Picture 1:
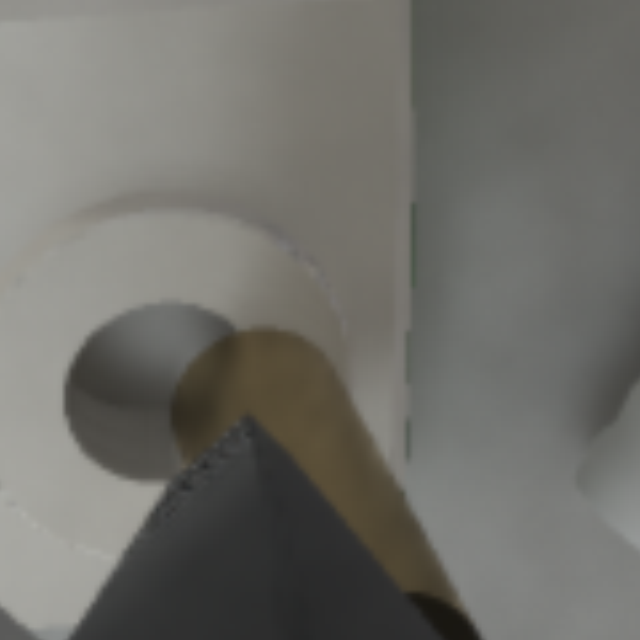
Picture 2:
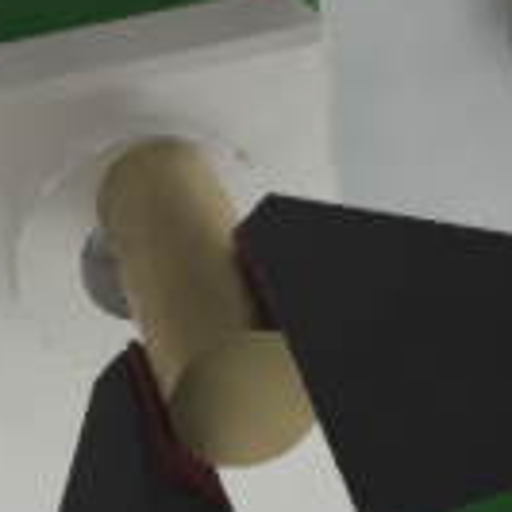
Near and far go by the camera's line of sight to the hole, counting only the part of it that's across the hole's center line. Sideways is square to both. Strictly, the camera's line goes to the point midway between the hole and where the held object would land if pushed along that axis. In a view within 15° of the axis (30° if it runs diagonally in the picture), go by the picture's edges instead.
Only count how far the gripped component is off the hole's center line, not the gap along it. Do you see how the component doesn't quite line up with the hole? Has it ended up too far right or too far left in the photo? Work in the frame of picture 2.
It's ended up too far right.
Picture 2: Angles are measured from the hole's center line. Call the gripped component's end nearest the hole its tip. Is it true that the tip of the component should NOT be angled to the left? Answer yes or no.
no
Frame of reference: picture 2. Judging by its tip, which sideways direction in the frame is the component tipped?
Right
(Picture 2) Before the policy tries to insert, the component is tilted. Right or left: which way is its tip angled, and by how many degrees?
Right, 2.1 degrees
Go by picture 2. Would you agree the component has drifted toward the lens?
Yes
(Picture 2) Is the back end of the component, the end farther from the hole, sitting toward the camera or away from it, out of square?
Toward the camera
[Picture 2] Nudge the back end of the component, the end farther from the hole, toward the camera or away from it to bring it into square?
Away from it
